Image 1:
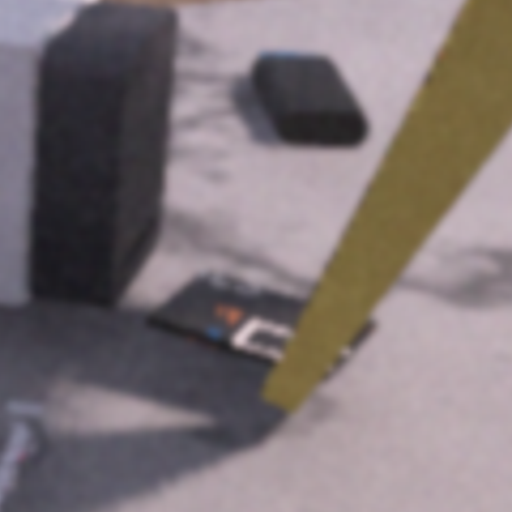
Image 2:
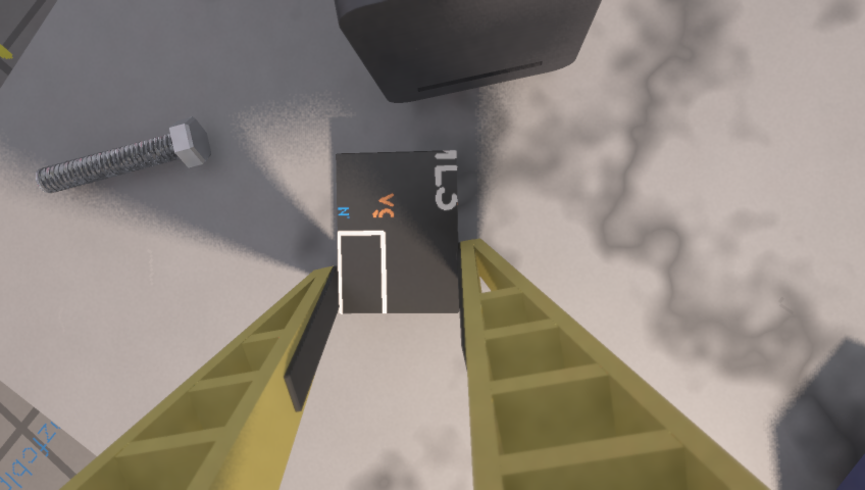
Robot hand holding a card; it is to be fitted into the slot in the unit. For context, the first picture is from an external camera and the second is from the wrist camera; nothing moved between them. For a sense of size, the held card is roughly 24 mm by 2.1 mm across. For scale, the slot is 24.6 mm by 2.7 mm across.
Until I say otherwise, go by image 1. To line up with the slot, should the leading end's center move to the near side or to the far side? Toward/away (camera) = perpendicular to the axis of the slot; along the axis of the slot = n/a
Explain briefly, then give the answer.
Image 1: leading end at [174, 296], slot at [139, 243]
Image 2: leading end at [396, 152], slot at [479, 76]
Let g be the gap along the axis, d the offset away from image 1's camera, and s the offset downward in image 1
s ≈ 8.4 mm
In image 1 it looks 7.3 mm out along the axis: 0.98 g + 0.2 d = 7.3
In image 2 it looks -18.9 mm across the axis (right is positive): 0.9 d - 0.44 s = -18.9
Solving: g = 10.9 mm, d = -16.9 mm
Answer: Far side
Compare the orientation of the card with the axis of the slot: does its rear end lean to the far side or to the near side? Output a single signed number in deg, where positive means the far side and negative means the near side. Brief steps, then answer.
If it were straight, the card would be seen about 79° from end-on
It's seen about 72° from end-on
Its rear end leans 79 - 72 = 7° to the near side, so its leading end points to the far side
Answer: -7
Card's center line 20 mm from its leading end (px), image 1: [284, 330]
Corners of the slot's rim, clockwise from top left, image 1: [155, 213], [154, 226], [121, 274], [122, 261]
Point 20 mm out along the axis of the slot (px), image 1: [248, 260]
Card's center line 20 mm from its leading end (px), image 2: [398, 253]
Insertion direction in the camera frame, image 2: [-0.18, -0.98, 0.04]
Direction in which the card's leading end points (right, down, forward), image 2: [-0.02, -1.00, -0.04]
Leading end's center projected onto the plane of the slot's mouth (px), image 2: [386, 98]
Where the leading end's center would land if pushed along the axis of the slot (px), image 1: [111, 286]
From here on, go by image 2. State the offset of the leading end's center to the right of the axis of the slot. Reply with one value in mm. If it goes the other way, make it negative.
-18.8
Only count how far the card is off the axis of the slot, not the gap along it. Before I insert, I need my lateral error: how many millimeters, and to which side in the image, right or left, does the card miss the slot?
18.8 mm, left
